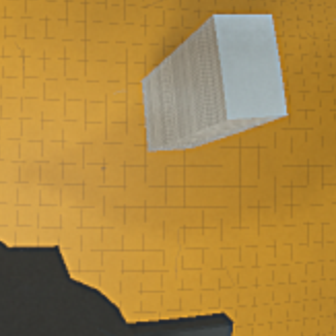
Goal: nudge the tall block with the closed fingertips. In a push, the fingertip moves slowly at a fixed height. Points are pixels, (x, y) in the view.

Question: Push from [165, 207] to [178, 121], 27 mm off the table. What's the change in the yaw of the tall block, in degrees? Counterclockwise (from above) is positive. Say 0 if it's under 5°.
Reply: 0

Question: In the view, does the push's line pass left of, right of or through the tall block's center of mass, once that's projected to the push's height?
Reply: Through it

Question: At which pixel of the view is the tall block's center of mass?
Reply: [201, 94]
